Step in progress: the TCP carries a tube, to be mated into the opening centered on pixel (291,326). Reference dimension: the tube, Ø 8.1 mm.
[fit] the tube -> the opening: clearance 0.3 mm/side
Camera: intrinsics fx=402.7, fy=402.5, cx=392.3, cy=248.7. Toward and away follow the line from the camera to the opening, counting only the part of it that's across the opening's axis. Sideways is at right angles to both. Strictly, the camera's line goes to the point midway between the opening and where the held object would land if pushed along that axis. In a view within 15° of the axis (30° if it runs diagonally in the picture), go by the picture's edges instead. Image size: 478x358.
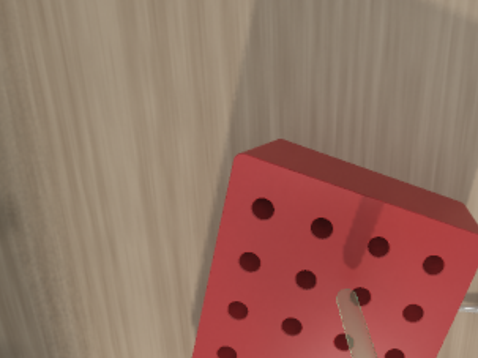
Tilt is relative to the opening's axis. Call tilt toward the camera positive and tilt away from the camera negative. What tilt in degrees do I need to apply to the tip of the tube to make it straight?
-4°
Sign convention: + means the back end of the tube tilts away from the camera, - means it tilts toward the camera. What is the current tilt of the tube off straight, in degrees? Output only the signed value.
+4
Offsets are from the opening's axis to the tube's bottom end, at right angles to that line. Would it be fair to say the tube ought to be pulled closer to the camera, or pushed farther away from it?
pushed
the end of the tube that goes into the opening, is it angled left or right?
left
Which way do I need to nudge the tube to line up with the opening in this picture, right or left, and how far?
Left, 16.8 mm
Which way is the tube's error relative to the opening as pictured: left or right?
Right
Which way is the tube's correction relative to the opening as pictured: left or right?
Left
